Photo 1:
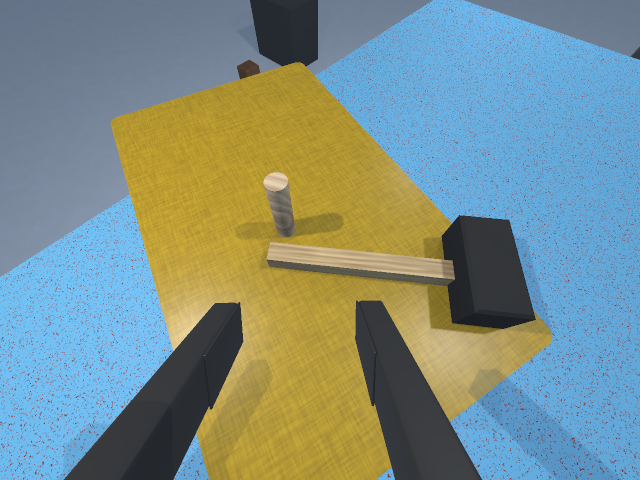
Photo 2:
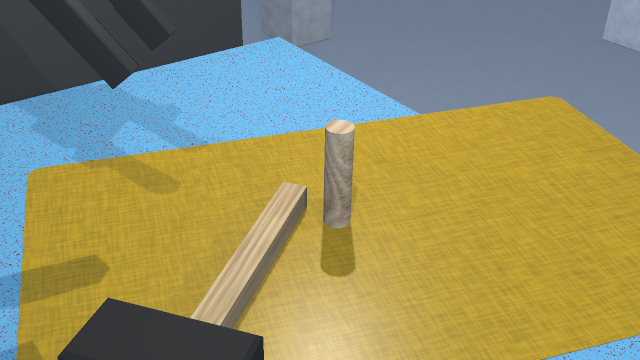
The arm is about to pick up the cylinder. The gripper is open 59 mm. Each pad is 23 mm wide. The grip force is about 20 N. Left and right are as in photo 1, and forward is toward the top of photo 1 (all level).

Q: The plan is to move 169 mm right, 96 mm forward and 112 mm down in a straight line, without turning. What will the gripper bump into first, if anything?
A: The mallet
